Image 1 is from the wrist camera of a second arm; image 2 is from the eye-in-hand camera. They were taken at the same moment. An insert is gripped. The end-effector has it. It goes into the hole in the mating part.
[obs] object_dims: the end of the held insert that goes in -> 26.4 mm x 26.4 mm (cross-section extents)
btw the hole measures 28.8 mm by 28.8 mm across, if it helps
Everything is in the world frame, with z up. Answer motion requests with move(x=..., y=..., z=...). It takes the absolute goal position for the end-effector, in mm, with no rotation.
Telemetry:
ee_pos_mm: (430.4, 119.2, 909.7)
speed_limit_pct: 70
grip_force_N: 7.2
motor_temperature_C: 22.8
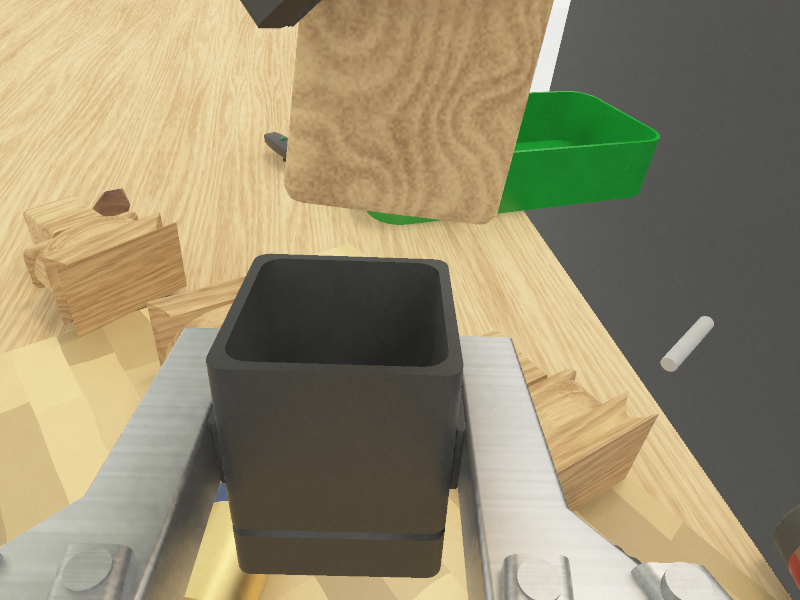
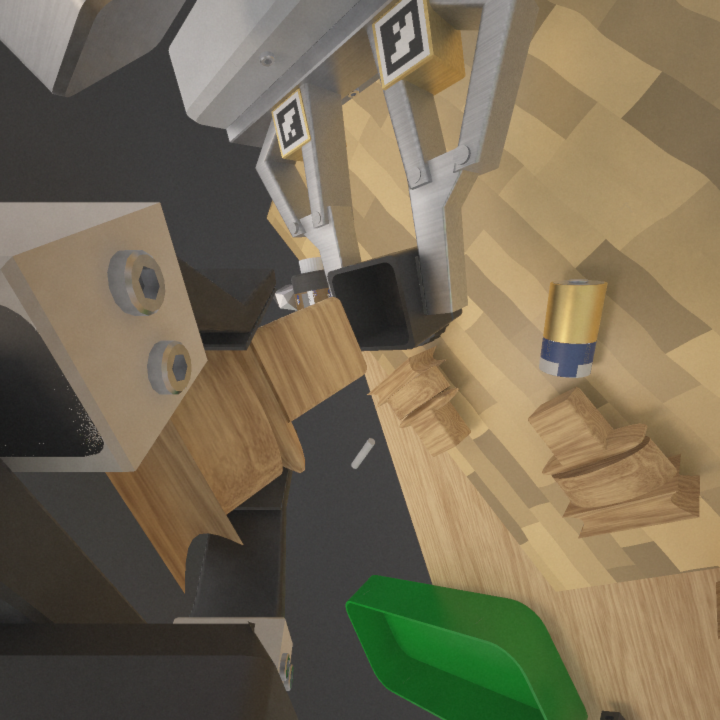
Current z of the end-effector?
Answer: 909.7 mm
